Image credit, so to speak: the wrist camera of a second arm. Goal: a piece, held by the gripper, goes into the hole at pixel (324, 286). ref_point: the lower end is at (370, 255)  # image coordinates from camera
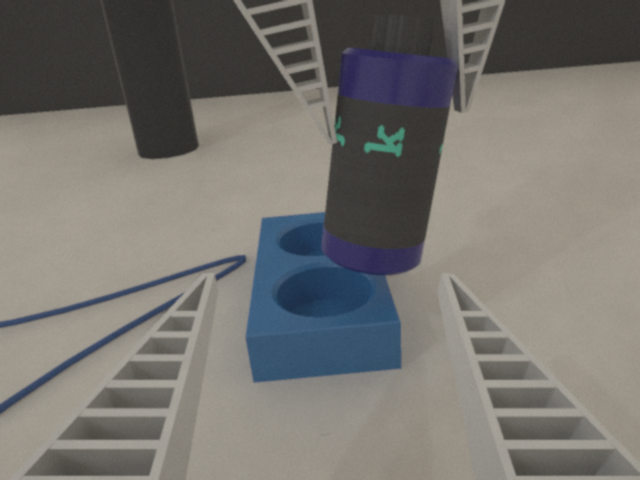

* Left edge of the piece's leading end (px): (325, 251)
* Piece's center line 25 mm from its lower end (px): (378, 200)
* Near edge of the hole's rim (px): (323, 314)
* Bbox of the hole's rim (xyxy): [276, 263, 372, 314]
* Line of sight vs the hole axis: 59°
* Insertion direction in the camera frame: [0.08, 0.89, 0.44]
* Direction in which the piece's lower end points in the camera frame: [-0.10, 0.92, 0.37]
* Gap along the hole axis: 18.9 mm
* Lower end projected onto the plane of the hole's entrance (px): (371, 293)
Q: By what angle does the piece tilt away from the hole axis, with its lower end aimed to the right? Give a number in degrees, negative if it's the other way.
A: -10
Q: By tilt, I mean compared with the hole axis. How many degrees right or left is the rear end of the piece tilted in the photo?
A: 10° right.
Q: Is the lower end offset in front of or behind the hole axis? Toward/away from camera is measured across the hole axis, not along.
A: In front
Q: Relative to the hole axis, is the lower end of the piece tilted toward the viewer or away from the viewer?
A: Toward
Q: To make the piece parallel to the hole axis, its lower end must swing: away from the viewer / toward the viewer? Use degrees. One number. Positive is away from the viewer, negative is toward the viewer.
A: 5
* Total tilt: 11°
